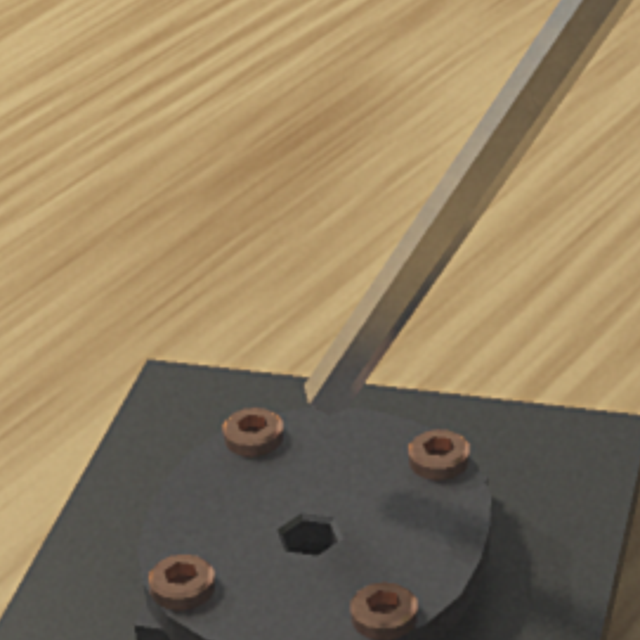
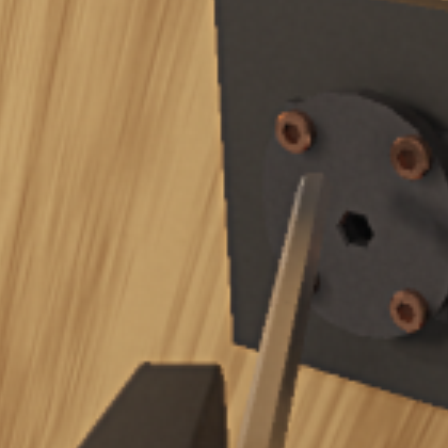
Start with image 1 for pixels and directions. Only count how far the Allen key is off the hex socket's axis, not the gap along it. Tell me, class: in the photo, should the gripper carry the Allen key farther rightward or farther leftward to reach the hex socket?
It should carry it farther leftward.
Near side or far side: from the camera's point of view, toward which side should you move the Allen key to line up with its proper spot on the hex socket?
Near side
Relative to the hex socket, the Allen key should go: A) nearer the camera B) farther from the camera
A
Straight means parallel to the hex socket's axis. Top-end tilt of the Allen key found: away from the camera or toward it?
The top end is tilted 11° toward the camera.
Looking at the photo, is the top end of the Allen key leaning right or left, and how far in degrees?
Right, 28°
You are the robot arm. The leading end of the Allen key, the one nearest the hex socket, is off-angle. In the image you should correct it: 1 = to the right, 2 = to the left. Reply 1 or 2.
1
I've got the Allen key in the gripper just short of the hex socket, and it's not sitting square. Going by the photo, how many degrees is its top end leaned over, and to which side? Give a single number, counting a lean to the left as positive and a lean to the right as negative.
-28°
